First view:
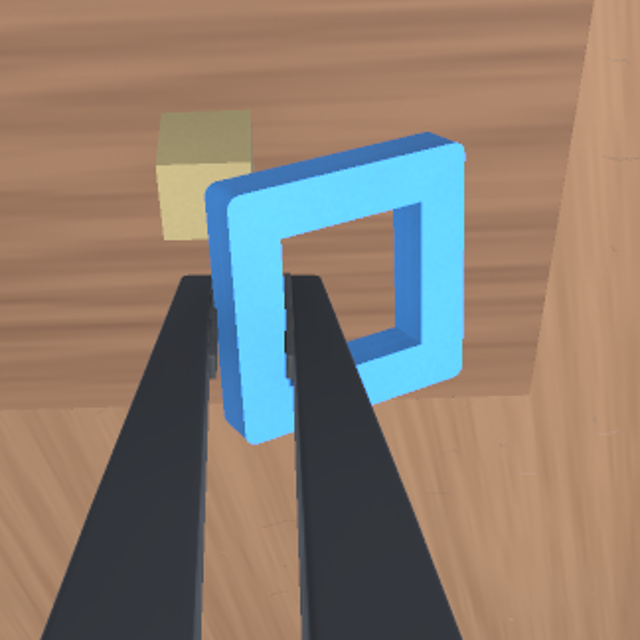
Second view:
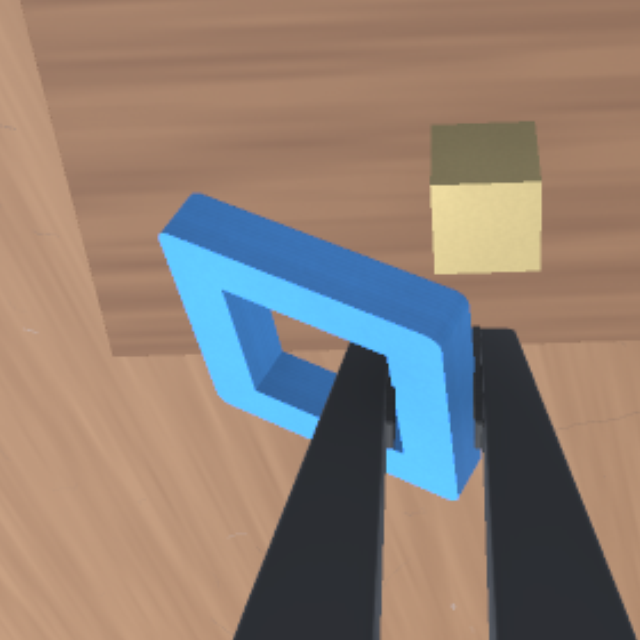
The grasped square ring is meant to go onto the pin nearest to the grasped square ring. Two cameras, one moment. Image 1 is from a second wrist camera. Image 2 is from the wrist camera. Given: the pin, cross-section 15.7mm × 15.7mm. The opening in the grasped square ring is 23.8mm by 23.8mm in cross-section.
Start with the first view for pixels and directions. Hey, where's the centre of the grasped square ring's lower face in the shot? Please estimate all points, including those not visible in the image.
[329, 278]

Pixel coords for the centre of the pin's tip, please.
[206, 202]

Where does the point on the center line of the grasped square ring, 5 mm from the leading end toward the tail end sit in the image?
[346, 289]

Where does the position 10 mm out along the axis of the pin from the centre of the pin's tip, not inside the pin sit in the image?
[204, 238]

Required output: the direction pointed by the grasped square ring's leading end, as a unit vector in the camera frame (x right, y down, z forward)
[-0.46, -0.35, 0.82]

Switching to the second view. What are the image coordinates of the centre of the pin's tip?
[486, 229]

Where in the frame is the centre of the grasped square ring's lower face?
[344, 332]

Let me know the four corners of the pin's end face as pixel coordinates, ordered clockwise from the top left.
[430, 185], [541, 181], [540, 270], [434, 274]

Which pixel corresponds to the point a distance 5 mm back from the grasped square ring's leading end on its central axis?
[325, 360]

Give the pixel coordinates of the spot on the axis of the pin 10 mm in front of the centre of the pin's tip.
[488, 271]

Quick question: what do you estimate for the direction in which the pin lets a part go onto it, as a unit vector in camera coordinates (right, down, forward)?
[0.00, -0.65, 0.76]

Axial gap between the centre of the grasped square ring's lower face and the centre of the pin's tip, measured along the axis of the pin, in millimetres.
22 mm

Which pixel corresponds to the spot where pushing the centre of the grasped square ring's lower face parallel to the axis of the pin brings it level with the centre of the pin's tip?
[351, 237]

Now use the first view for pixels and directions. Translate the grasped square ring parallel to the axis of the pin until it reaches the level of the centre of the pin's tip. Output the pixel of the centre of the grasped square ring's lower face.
[322, 195]

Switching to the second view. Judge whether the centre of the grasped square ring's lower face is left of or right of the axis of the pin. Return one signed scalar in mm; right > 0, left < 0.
-20

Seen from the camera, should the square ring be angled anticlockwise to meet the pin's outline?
Yes

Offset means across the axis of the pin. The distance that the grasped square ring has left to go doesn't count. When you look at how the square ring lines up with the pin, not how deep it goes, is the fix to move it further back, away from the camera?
No

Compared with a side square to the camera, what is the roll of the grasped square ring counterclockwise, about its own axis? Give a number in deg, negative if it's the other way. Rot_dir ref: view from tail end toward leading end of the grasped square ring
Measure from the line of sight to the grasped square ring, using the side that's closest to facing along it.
+24.7

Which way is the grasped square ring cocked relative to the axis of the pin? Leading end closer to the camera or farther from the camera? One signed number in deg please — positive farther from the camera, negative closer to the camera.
-18.1

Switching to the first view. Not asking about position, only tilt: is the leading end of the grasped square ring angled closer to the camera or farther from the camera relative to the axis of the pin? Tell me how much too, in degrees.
16.9 deg farther

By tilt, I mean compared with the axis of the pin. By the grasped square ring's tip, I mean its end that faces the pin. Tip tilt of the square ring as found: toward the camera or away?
As found, the tip is tilted 16.9° away from the camera.
